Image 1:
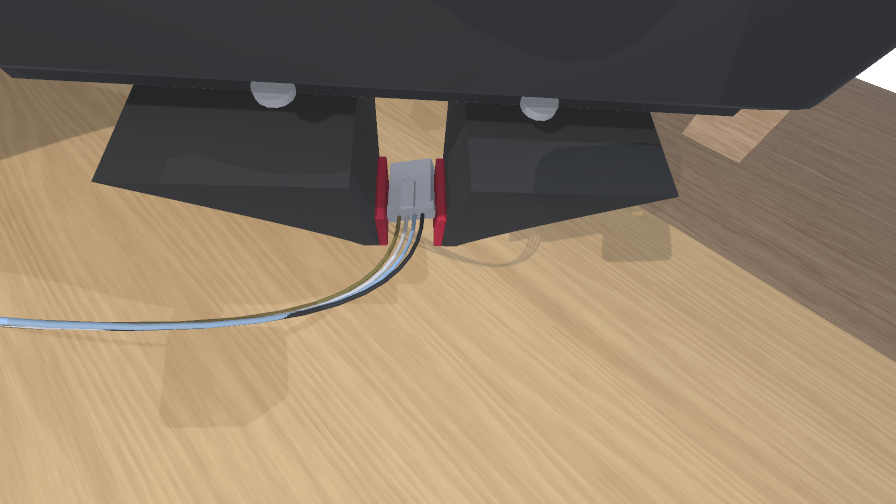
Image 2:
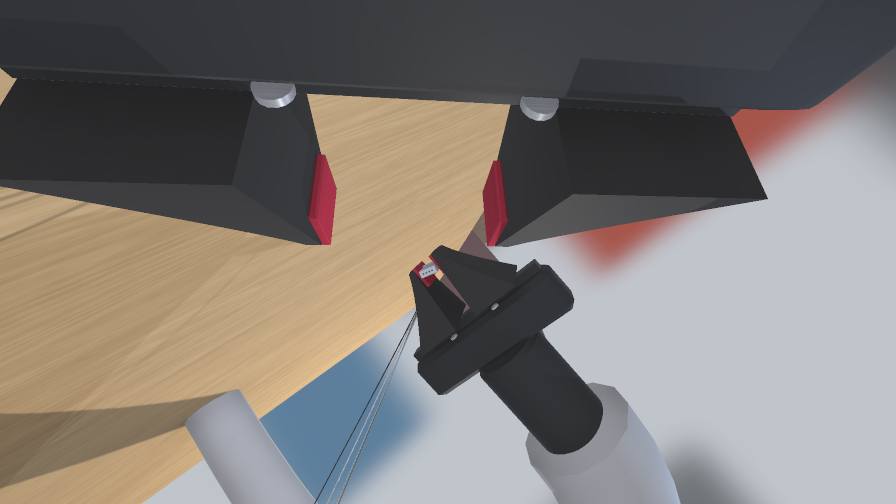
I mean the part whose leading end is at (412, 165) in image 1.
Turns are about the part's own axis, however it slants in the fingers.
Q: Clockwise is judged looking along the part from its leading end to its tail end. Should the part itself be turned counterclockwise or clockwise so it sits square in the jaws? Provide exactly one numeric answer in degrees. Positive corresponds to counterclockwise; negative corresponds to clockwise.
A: 16
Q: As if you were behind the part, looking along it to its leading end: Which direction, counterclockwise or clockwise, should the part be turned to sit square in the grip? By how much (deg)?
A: clockwise, 16°
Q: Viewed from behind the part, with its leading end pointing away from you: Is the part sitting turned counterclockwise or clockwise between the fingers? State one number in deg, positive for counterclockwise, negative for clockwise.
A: 16
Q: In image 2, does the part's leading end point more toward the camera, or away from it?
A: toward
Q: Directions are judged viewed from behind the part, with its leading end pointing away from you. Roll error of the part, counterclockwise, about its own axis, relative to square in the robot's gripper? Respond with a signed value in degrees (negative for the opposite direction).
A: 16
